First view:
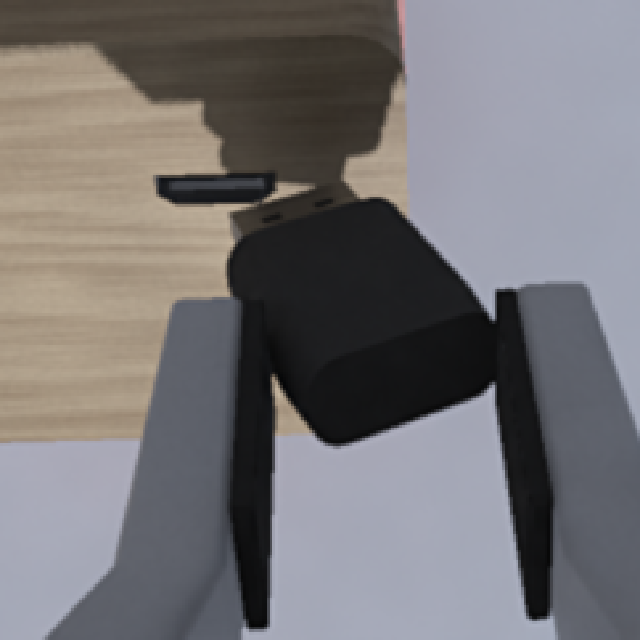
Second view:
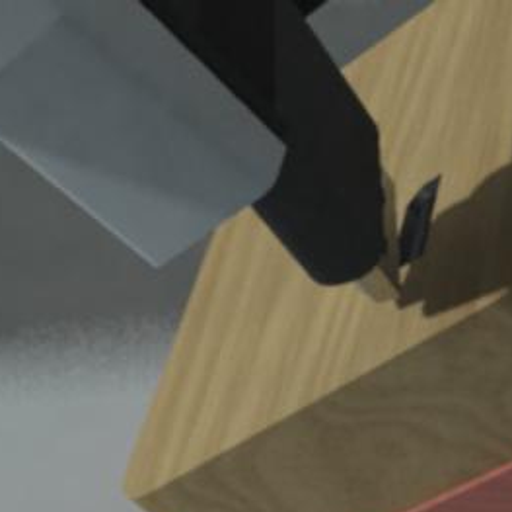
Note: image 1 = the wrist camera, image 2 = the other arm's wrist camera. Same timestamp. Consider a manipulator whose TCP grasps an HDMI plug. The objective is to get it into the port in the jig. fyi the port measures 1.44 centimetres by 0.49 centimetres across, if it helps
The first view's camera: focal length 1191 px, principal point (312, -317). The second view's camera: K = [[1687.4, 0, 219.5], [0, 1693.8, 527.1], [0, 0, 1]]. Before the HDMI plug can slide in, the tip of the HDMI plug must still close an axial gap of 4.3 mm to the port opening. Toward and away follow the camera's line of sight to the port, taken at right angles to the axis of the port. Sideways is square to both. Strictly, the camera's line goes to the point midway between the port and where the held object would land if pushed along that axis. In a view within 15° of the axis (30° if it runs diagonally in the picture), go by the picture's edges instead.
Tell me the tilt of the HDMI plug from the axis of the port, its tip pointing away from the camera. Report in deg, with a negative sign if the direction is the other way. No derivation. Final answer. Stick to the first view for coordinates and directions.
24

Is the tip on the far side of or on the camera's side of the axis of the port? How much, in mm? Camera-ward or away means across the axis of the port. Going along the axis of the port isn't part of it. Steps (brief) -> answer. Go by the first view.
The first view: tip at (288, 213), port at (216, 189)
The second view: tip at (379, 246), port at (415, 223)
Let g be the gap along the axis, d the offset away from the first view's camera, and s the offset to the right in the first view
s ≈ 8.6 mm
In the first view it looks 1.9 mm out along the axis: 0.72 g + 0.69 d - 0.03 s = 1.9
In the second view it looks -4.4 mm across the axis (right is positive): -0.78 d - 0.63 s = -4.4
Solving: g = 4.2 mm, d = -1.3 mm
=> 1.3 mm to the camera's side

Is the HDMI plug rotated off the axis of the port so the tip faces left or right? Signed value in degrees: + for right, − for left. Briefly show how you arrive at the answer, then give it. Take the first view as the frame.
Tip at (288, 213)
30 mm back along its center line: (390, 355)
If it were straight, that would be at (282, 475)
The difference has a component of 100.3 px right
At about 10.89 px/mm, that's 100.3 / 10.89 = 9.2 mm
Its back end leans asin(9.2 / 30) = 18° that way, so its tip points left
=> -18
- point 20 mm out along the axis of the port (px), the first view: (201, 340)
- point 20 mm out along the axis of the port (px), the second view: (292, 98)
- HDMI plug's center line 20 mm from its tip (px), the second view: (299, 141)
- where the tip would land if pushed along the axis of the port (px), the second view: (406, 273)
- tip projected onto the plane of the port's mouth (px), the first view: (289, 184)

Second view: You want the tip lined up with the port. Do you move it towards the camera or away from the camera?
away

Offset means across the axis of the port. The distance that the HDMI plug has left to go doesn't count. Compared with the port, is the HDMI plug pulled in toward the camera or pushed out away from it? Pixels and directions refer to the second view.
Pulled in
